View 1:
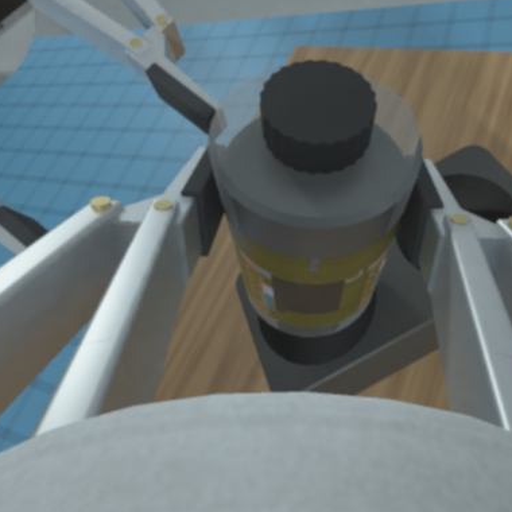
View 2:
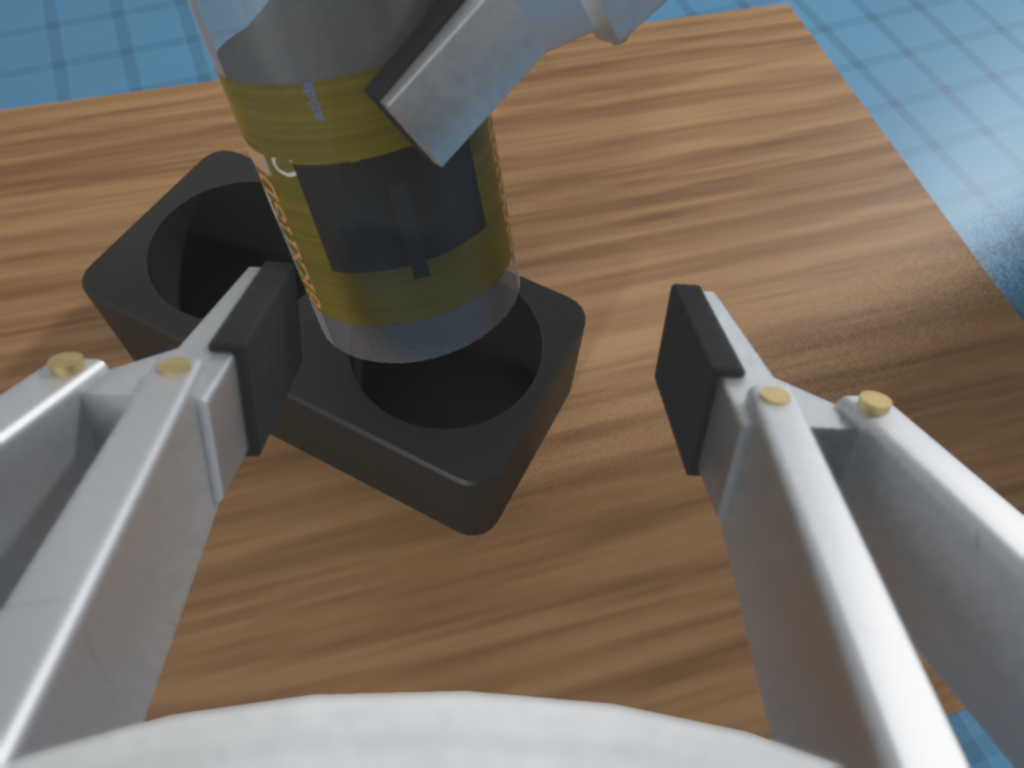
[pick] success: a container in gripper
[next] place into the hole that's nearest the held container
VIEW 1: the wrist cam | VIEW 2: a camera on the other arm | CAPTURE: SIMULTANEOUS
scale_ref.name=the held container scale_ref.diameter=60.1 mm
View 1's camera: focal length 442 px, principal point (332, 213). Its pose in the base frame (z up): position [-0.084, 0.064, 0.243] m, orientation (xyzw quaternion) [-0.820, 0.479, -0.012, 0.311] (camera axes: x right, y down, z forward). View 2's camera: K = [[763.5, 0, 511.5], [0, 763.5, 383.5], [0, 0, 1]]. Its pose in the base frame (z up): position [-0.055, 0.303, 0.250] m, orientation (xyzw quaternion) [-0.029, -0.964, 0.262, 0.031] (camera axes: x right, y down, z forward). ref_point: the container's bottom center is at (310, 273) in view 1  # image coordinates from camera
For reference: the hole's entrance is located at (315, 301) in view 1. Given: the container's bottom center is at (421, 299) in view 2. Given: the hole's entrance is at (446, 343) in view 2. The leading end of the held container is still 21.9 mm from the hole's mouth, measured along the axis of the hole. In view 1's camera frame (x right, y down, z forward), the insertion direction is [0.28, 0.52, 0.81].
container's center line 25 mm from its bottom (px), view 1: (311, 249)
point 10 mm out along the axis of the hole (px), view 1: (308, 294)
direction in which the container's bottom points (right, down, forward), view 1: [-0.06, 0.52, 0.85]
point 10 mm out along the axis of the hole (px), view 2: (445, 325)
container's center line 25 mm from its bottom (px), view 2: (400, 227)
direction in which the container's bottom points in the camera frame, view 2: [0.15, 0.72, 0.68]
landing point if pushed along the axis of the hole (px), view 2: (425, 340)
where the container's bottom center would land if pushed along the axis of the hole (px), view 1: (324, 291)

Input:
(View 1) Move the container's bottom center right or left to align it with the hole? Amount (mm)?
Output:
5 mm left

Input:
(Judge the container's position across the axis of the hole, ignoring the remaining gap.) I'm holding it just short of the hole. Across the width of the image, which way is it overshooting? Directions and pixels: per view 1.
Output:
To the right.

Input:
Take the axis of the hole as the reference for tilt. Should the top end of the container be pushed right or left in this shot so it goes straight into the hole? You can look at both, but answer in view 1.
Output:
Left.

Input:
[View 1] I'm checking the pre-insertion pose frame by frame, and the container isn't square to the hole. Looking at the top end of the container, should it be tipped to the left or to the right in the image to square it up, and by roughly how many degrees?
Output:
To the left, about 20°

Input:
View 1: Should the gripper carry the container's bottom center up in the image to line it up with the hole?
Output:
no
